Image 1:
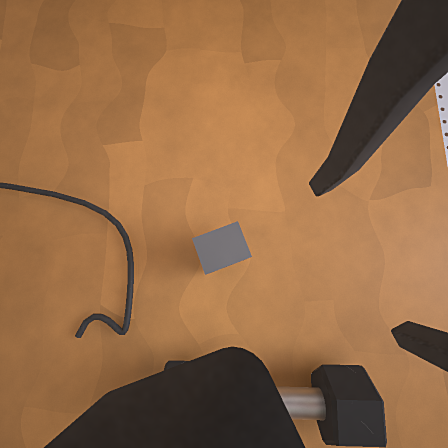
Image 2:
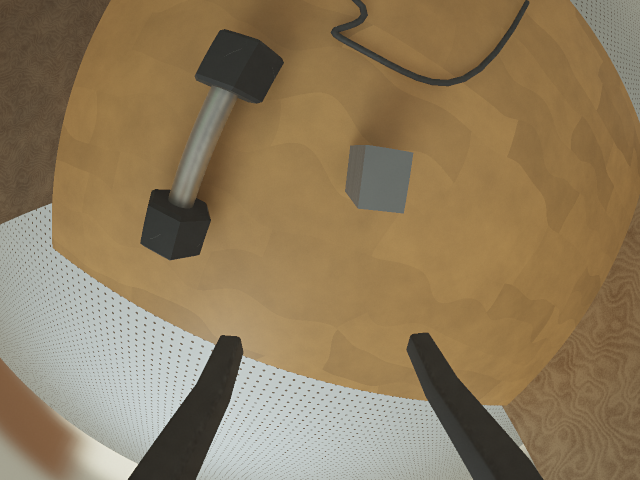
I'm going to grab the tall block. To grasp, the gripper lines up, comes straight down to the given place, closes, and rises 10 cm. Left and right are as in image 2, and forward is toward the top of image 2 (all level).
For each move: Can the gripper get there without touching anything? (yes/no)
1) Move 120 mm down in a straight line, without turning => yes
